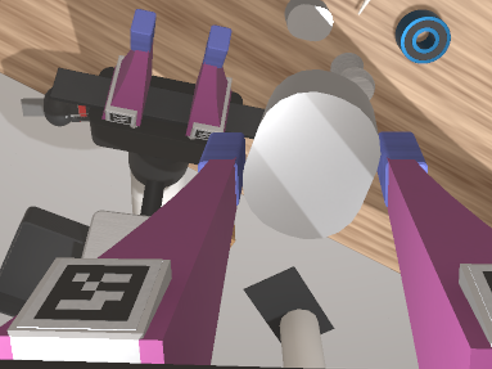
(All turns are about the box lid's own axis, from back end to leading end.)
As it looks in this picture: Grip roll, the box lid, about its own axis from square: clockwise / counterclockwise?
Clockwise
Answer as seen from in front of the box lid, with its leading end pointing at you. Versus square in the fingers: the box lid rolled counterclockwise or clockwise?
Counterclockwise
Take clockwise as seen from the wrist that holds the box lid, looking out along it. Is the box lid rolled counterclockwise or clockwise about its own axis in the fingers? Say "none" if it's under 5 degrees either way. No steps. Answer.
Clockwise
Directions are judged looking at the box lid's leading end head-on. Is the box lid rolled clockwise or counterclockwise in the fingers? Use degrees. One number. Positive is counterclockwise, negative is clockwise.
21.3
